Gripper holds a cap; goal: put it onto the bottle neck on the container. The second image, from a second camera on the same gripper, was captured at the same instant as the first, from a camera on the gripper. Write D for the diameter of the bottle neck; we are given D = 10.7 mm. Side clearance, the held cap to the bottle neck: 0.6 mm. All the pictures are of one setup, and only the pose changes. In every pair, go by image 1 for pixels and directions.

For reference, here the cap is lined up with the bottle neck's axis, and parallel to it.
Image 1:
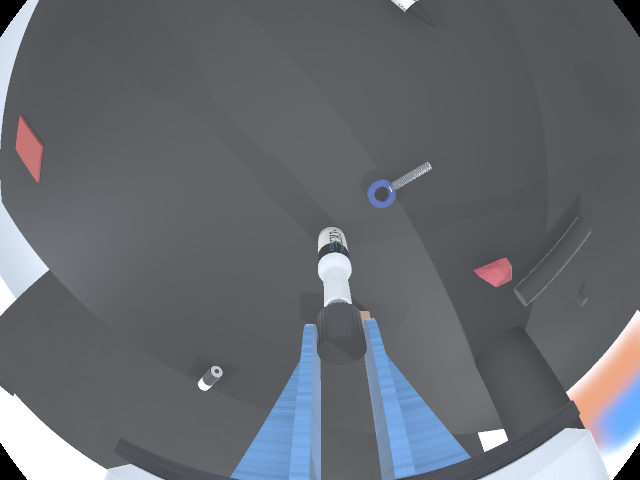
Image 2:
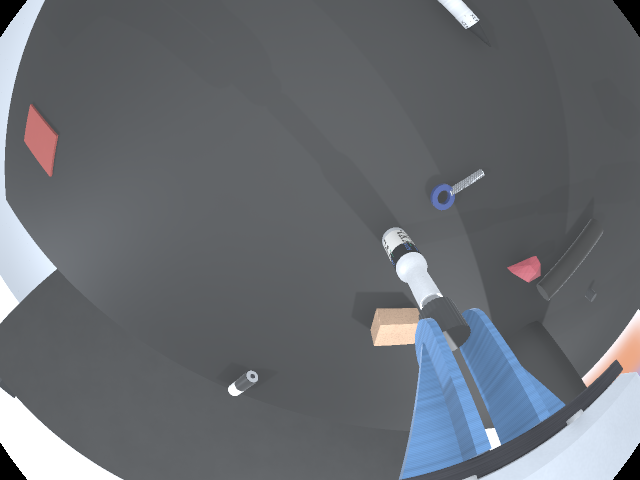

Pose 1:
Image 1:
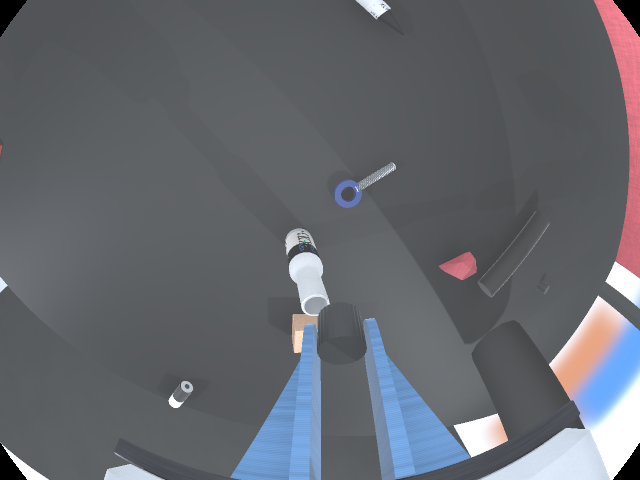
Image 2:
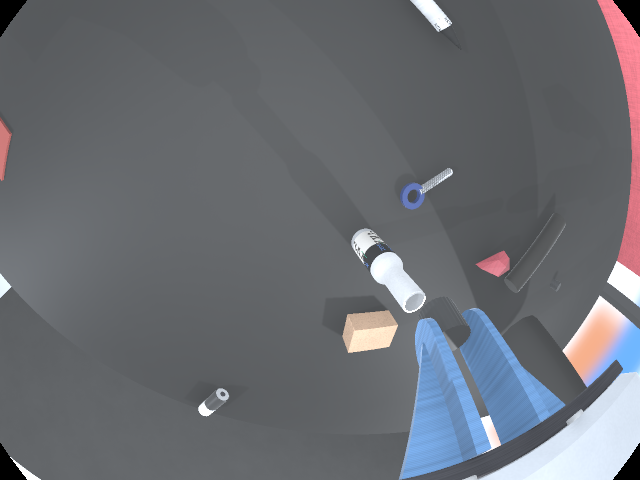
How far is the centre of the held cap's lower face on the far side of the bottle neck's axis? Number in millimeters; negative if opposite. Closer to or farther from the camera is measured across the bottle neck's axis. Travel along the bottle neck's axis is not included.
3.4
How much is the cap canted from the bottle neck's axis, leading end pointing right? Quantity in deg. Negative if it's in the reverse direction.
11
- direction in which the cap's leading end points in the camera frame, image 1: [0.00, -0.44, 0.90]

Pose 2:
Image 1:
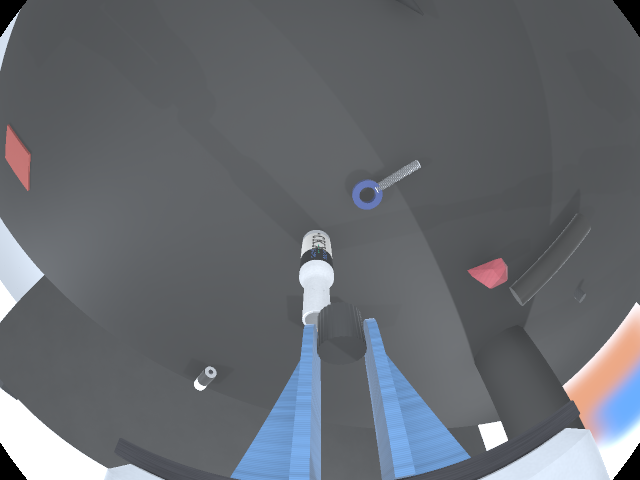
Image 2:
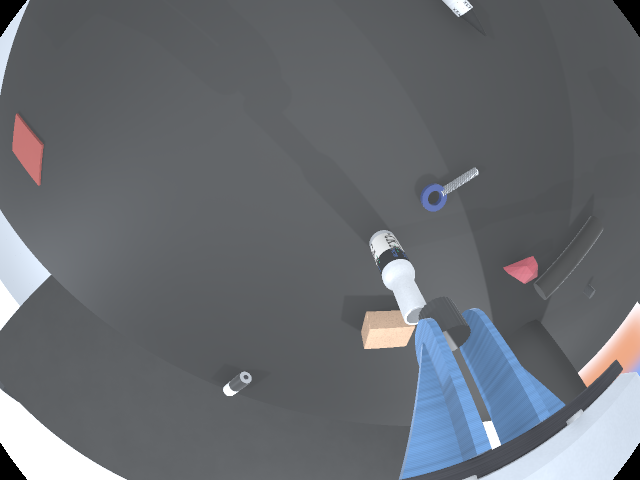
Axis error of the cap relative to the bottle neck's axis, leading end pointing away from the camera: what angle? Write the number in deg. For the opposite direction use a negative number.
2
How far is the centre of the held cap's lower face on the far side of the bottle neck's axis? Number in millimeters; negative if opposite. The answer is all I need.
-1.1
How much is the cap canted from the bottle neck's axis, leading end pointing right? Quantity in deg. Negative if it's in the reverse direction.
1
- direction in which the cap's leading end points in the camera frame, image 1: [0.00, -0.44, 0.90]
